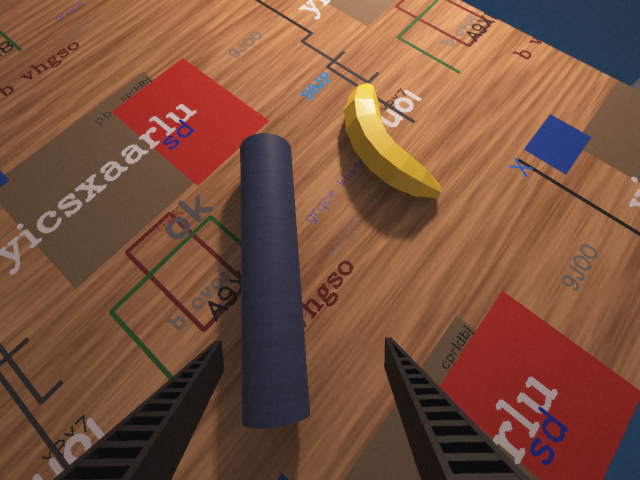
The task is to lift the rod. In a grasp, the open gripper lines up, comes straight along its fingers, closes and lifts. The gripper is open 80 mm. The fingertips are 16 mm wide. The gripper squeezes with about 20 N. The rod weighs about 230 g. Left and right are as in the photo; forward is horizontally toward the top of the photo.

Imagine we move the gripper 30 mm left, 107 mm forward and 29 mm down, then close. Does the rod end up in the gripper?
No

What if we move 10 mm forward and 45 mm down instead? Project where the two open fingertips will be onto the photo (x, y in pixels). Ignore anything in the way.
(247, 333) and (369, 331)

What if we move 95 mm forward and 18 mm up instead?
(230, 167) and (378, 164)

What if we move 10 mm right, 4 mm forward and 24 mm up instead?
(228, 347) and (418, 344)

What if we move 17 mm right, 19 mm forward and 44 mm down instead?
(273, 319) and (394, 317)

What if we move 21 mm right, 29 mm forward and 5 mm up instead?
(267, 293) and (424, 290)
